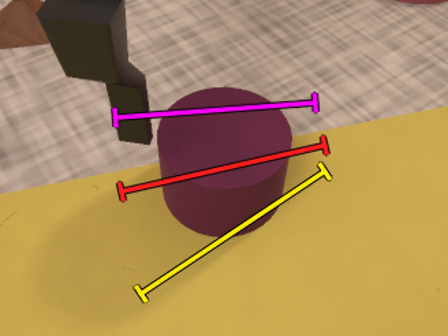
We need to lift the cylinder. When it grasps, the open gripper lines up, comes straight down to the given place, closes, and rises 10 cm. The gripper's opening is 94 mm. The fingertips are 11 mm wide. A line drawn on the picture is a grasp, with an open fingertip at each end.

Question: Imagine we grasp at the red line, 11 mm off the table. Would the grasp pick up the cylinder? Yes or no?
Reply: Yes
